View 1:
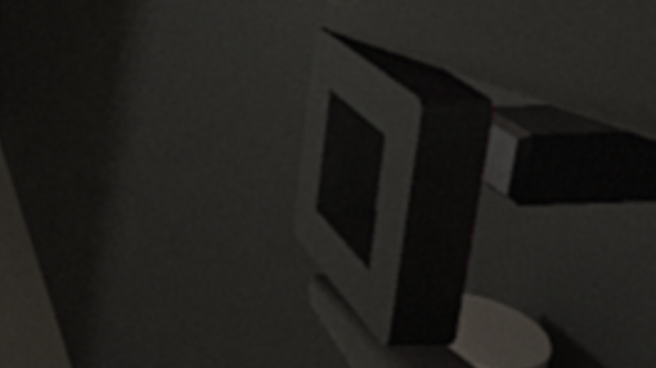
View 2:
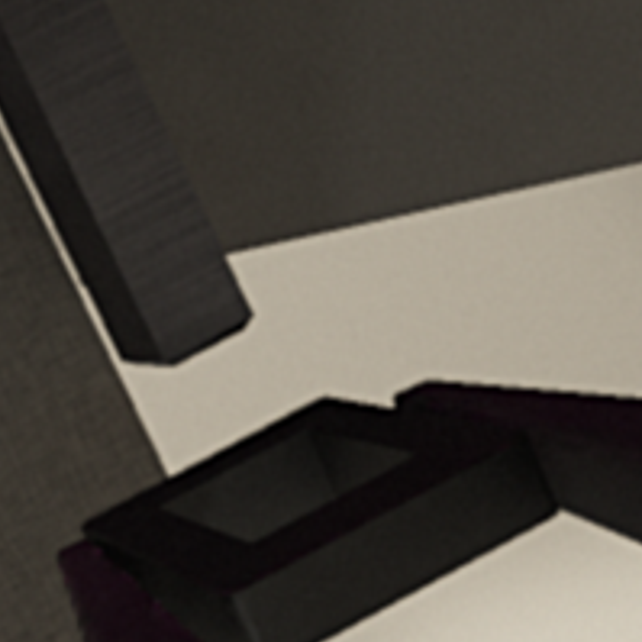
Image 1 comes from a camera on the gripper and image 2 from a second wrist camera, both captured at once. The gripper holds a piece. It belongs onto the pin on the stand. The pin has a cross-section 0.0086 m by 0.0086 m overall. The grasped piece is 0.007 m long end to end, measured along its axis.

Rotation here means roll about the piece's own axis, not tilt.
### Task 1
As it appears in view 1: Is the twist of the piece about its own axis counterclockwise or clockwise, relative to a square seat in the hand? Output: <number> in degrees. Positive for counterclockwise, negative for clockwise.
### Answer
-8
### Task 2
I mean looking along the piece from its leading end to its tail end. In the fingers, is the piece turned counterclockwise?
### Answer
yes
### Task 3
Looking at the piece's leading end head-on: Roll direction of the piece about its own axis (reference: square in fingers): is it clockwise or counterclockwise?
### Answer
counterclockwise
